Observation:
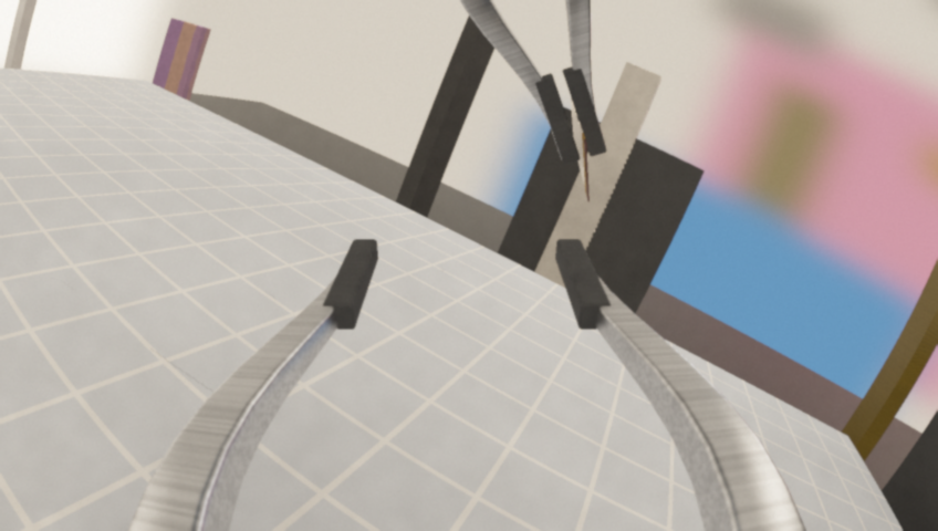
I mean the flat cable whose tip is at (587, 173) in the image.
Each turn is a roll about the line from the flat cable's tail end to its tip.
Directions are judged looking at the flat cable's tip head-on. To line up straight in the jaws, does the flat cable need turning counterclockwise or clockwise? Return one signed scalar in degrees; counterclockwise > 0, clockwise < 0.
+13
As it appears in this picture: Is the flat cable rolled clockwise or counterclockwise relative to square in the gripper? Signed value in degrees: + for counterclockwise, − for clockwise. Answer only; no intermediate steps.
-13
